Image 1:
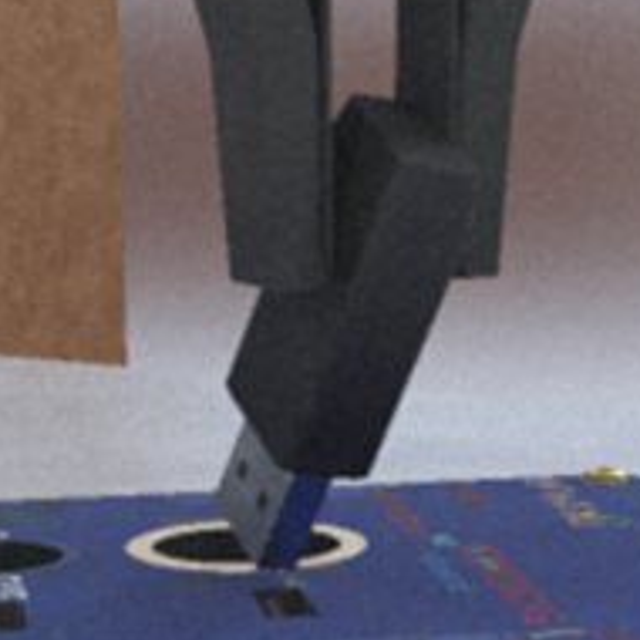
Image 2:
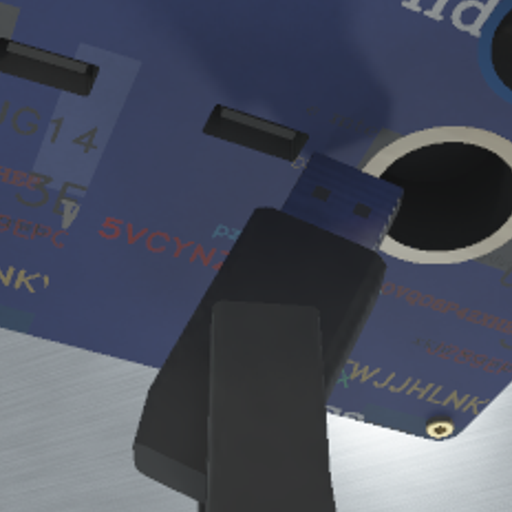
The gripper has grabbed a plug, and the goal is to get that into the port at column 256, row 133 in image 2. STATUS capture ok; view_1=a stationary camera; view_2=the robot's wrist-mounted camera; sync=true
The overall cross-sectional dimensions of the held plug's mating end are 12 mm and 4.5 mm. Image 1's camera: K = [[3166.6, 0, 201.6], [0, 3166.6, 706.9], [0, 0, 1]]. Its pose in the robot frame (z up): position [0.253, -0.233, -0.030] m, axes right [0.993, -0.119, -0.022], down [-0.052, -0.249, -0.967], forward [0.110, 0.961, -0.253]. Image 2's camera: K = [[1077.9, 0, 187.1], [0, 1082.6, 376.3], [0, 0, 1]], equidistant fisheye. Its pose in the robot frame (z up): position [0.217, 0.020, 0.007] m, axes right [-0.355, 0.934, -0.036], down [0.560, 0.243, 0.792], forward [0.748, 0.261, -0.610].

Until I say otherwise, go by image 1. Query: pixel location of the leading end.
(253, 536)

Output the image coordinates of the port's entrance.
(284, 602)

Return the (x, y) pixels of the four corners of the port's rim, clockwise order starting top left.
(249, 589), (300, 587), (321, 615), (267, 618)

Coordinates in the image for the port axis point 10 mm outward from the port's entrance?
(282, 497)

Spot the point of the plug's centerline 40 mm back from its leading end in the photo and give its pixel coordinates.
(398, 175)

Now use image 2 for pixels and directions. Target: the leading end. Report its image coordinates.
(357, 179)

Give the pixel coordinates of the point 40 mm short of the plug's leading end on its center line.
(211, 450)

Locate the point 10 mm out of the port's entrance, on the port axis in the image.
(256, 188)

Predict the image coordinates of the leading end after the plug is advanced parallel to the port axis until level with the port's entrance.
(355, 159)

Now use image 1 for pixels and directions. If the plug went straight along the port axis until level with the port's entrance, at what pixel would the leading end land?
(253, 574)

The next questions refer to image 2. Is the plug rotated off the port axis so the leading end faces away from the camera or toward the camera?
Toward

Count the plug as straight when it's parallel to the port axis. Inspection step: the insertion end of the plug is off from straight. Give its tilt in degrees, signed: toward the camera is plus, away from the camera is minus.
7°

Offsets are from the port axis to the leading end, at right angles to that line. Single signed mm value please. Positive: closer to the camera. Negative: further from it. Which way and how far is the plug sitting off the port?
-5

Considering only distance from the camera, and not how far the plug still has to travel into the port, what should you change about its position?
Move it closer to the camera

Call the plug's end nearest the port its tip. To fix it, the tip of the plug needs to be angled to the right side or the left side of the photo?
It needs to be angled to the left side.

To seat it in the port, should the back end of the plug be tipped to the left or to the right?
right

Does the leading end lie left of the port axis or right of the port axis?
Right

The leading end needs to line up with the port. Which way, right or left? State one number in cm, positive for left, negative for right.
1.2

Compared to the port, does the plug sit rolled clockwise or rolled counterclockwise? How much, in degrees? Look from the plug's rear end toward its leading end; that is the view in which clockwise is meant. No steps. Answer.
Counterclockwise, 18°

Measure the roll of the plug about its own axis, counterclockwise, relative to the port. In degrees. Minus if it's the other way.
18
